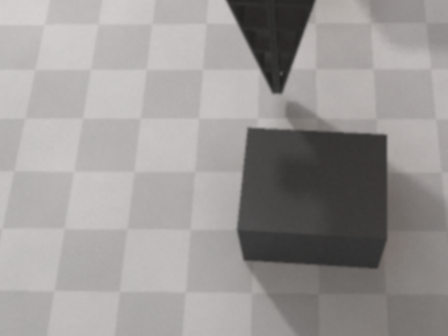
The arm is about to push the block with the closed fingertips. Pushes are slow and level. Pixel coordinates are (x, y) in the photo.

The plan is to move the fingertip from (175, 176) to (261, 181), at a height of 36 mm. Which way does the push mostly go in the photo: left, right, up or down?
right

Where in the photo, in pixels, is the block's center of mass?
(313, 199)

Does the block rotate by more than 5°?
No
